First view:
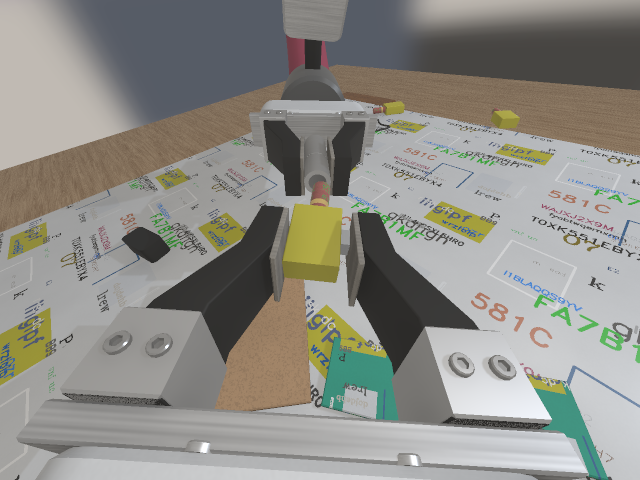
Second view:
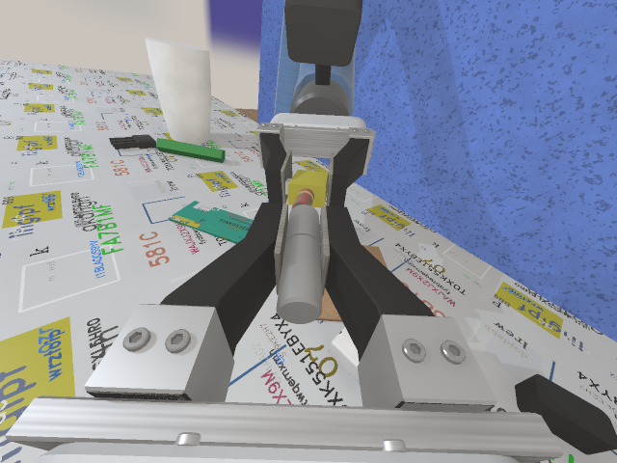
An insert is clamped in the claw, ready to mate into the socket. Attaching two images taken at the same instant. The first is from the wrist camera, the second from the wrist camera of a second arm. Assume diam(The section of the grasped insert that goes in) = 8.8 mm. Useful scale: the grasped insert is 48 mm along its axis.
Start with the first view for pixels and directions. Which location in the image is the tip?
(321, 188)
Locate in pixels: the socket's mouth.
(317, 182)
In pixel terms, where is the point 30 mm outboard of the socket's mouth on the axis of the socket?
(319, 219)
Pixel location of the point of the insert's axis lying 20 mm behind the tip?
(317, 217)
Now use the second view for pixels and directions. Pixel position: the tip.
(300, 210)
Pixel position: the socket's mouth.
(304, 217)
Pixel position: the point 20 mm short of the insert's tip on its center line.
(306, 195)
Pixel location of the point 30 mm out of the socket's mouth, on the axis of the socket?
(305, 186)
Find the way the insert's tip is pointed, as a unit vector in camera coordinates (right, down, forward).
[-0.14, 0.49, -0.86]
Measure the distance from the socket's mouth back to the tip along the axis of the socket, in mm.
5.5
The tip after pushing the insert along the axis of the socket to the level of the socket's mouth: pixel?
(300, 216)
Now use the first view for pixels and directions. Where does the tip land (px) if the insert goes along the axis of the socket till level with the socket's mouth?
(321, 182)
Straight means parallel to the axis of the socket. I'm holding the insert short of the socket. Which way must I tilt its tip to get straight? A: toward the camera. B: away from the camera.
B
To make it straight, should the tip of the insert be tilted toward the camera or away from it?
The tip should be tilted 8° away from the camera.
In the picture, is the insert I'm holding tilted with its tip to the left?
No
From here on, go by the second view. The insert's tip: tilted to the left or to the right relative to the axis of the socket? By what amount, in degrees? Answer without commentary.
8 degrees left
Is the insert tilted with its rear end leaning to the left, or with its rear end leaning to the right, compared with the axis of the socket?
right
